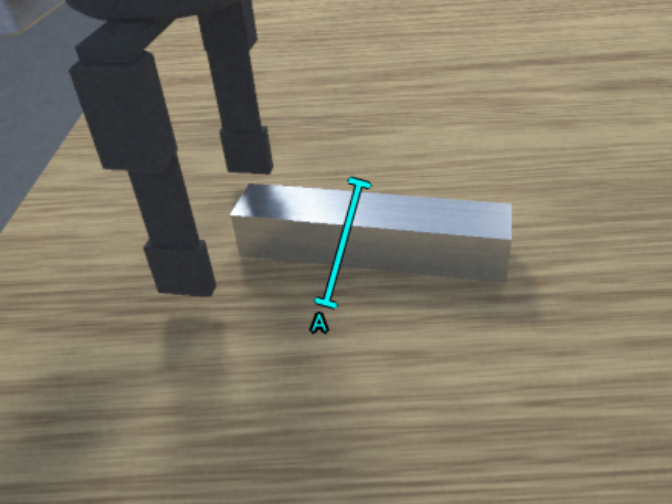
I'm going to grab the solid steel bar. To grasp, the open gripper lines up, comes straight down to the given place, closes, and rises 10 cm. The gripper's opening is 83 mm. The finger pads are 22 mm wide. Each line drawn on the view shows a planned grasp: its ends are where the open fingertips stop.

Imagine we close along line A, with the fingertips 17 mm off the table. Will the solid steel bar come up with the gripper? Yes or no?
Yes
